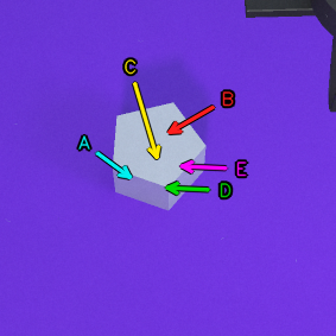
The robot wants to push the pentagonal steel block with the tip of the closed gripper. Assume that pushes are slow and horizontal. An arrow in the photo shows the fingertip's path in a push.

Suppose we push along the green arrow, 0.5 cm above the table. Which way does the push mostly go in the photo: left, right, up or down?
left

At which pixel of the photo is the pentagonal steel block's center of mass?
[155, 156]

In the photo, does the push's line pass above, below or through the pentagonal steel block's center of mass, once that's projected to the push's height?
Below it

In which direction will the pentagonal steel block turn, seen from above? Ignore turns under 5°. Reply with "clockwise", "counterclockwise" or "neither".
clockwise
